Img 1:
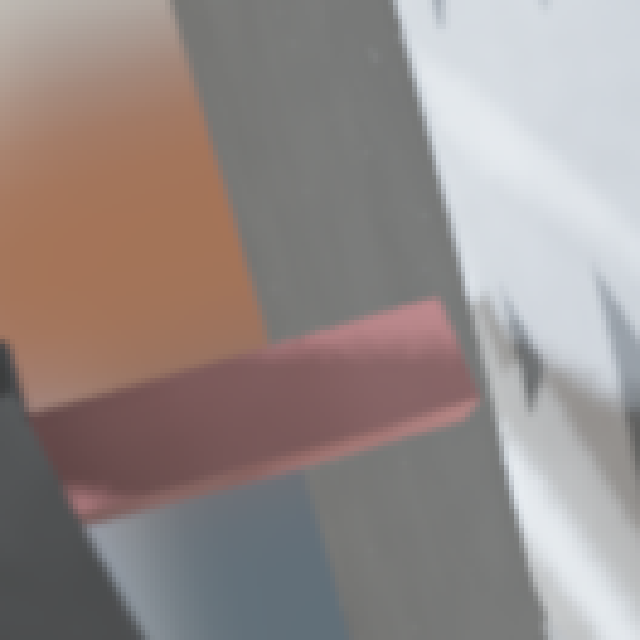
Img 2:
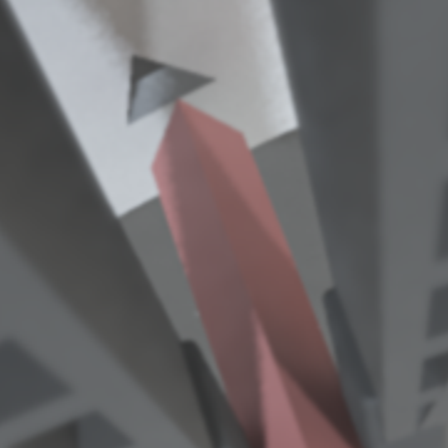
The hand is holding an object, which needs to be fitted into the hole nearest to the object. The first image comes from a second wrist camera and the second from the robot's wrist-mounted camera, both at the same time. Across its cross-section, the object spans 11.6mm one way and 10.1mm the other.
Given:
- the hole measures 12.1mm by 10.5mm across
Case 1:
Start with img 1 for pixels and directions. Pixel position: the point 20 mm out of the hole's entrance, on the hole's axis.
(292, 419)

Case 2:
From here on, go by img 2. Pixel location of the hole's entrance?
(158, 87)

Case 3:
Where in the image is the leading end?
(190, 133)

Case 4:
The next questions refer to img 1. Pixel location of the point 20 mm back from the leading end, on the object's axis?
(234, 437)

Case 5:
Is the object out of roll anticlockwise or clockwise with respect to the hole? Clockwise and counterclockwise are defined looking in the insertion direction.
Clockwise

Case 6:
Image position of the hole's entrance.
(524, 355)

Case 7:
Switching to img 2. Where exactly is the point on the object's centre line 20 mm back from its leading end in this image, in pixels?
(238, 265)

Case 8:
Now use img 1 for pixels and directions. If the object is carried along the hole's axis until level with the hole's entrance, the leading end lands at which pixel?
(513, 356)

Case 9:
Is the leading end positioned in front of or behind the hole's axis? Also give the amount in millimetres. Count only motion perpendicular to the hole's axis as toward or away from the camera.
4.9 mm behind

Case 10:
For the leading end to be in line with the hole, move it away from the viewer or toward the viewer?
Toward

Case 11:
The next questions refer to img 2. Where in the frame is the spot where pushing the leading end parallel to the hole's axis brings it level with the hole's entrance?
(181, 105)

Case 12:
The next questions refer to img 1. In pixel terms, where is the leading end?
(461, 371)
